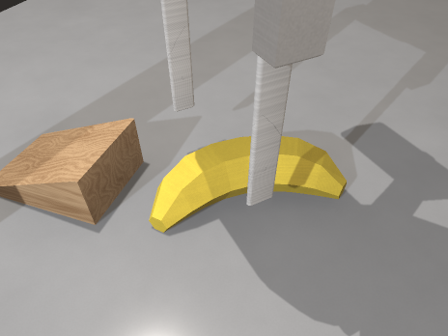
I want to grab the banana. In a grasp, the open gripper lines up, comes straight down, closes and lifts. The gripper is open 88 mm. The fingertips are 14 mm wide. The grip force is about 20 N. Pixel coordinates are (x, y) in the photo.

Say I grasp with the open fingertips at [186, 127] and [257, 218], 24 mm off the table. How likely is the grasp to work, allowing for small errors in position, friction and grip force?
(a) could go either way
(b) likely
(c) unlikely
a
